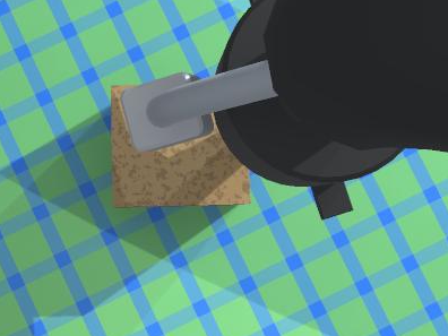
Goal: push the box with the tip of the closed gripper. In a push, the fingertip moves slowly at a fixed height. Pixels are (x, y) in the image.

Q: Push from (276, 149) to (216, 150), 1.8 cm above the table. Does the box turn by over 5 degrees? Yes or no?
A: No
